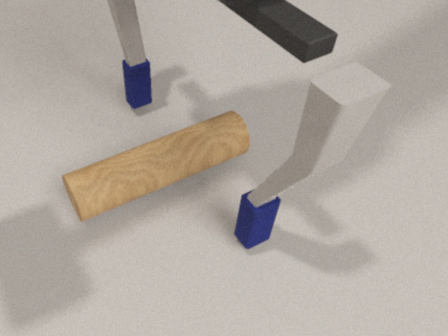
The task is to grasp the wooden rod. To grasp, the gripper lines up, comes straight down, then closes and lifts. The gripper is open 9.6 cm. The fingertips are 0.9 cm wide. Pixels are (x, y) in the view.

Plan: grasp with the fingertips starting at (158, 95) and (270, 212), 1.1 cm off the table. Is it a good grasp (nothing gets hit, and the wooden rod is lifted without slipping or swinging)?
Yes
